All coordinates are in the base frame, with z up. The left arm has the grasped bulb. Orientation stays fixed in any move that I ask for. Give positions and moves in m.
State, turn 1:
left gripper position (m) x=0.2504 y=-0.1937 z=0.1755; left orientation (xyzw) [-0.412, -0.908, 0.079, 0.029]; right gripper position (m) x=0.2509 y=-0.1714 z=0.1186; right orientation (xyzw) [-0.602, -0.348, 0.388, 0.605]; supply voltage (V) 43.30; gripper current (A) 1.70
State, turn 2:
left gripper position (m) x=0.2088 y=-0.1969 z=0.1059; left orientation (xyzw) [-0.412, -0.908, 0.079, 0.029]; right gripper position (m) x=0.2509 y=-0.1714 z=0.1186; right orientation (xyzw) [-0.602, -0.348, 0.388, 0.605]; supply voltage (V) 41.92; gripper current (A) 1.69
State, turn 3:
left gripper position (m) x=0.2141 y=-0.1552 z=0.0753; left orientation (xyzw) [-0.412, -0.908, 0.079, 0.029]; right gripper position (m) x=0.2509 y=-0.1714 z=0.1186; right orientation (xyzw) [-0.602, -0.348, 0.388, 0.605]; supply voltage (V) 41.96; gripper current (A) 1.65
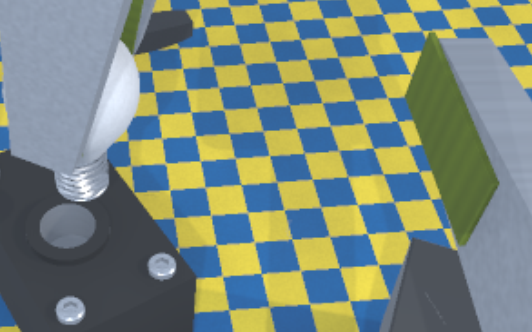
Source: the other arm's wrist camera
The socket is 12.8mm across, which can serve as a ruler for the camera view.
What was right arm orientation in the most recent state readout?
[-0.602, -0.348, 0.388, 0.605]
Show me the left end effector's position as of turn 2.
x=0.2088 y=-0.1969 z=0.1059
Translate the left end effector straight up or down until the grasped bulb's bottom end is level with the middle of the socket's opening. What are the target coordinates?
x=0.2141 y=-0.1552 z=0.0629
